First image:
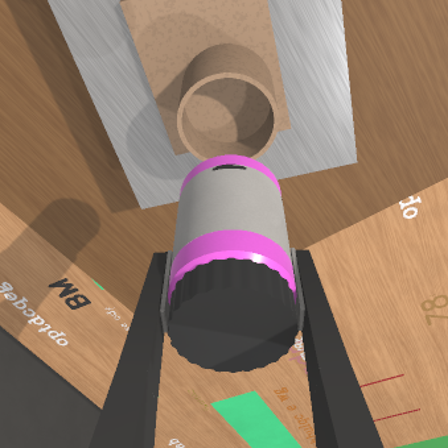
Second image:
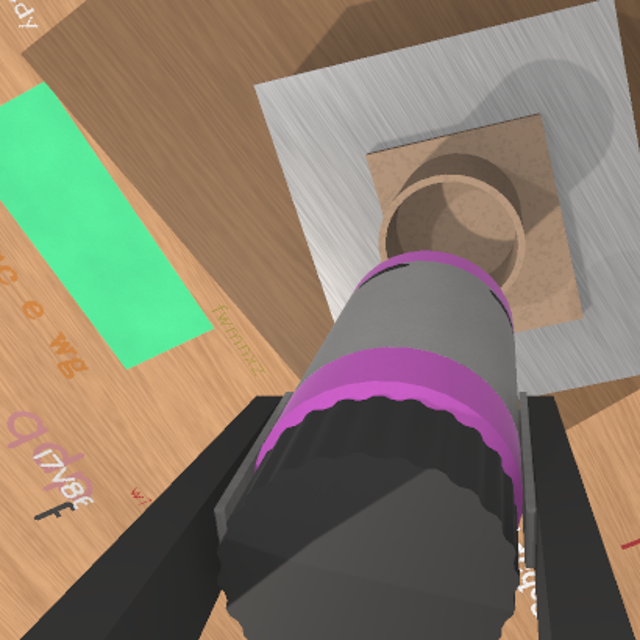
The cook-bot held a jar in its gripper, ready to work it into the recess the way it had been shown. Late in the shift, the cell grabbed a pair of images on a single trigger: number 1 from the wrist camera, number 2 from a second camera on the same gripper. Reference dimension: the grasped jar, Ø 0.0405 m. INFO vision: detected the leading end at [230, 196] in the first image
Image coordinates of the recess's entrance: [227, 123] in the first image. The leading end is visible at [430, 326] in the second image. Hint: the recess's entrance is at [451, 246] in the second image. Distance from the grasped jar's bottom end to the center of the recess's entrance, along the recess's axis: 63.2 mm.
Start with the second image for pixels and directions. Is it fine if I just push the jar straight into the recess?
Yes. It's lined up and straight, so slide it straight in.
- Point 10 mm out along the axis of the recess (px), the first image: [228, 132]
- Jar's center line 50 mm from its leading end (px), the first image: [231, 283]
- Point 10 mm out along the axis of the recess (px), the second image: [449, 256]
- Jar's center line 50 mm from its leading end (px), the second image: [396, 467]
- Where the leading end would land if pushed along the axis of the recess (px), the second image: [450, 243]
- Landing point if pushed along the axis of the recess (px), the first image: [228, 125]

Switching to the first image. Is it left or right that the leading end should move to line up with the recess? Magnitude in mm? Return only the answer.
Left, 0.5 mm

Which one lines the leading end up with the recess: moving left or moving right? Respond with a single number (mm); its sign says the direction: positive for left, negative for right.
0.5
